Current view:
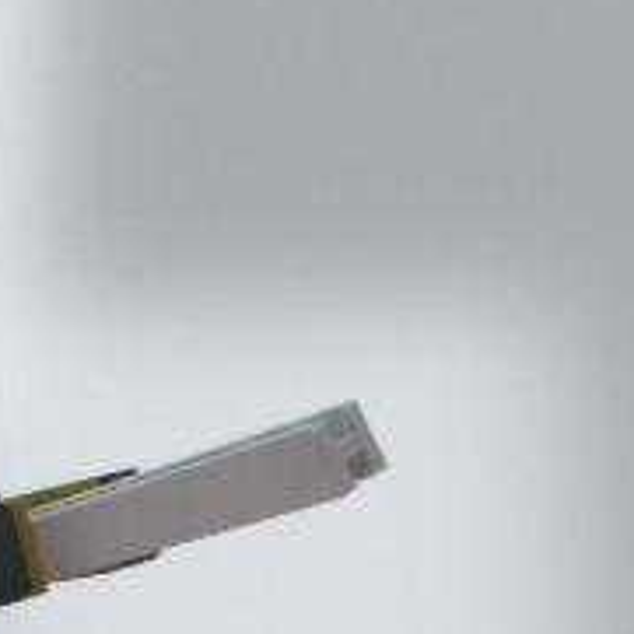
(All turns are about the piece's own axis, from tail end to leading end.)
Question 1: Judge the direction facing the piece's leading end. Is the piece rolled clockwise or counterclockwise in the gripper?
counterclockwise
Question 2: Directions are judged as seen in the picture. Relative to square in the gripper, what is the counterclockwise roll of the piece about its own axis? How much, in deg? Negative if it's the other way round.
13
